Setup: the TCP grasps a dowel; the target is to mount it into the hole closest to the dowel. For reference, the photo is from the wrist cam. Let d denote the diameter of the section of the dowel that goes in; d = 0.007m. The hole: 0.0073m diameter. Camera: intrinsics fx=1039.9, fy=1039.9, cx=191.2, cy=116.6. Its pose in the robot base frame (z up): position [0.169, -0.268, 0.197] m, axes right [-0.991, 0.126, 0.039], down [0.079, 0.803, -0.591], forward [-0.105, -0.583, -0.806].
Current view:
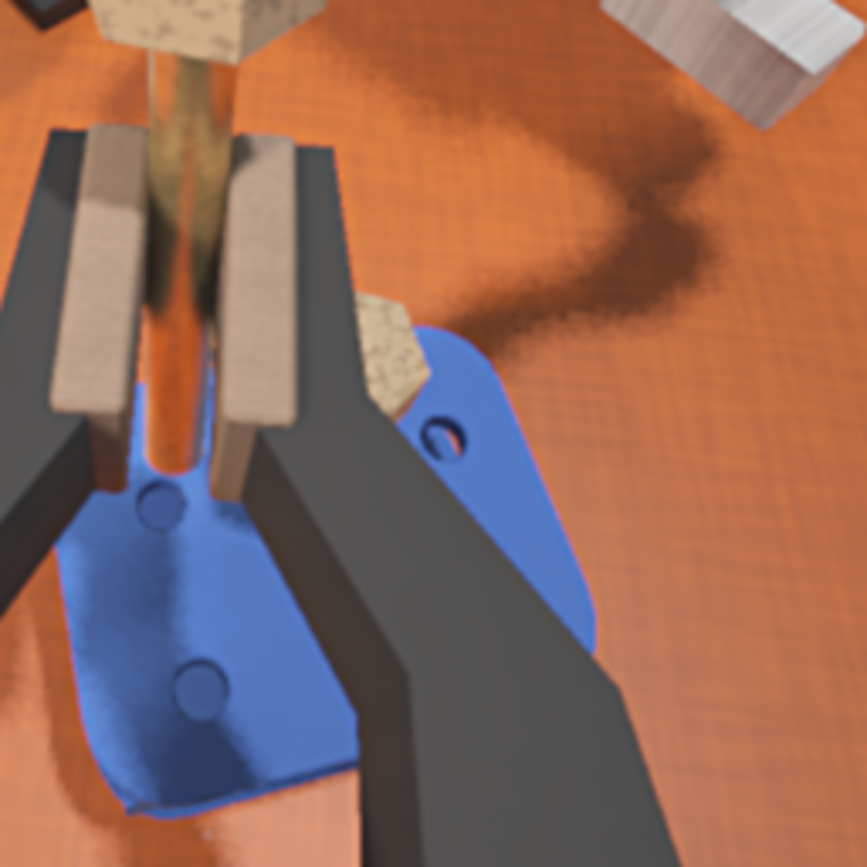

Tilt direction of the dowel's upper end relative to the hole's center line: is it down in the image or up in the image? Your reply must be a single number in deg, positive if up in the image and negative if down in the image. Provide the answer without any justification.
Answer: 12

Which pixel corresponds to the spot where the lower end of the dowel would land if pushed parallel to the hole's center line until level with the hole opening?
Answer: (166, 547)

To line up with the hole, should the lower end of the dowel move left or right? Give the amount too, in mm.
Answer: left, 0.8 mm

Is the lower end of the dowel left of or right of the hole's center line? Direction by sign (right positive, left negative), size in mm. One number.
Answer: 0.8

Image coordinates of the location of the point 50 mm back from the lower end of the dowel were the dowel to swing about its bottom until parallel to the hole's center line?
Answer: (190, 229)

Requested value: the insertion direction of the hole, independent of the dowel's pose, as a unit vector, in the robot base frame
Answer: [0.00, 0.00, -1.00]

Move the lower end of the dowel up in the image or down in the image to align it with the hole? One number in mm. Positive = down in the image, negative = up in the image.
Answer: -6.3

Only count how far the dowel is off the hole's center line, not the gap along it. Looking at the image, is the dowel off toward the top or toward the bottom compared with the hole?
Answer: It's off toward the bottom of the image.

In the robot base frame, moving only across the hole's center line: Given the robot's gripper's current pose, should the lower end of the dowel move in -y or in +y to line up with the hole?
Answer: -y

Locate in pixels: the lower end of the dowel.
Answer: (173, 451)

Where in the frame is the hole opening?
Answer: (161, 503)

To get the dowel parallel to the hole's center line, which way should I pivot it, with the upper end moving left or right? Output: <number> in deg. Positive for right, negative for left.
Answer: 0

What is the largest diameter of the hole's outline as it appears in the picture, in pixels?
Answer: 50 px

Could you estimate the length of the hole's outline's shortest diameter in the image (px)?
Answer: 48 px

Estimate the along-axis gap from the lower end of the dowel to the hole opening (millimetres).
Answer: 42.3 mm

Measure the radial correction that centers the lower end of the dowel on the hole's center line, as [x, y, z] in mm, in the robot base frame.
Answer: [0.0, -6.3, 0.0]

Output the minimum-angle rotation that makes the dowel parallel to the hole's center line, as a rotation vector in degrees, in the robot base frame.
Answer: [-12, 2, 0]
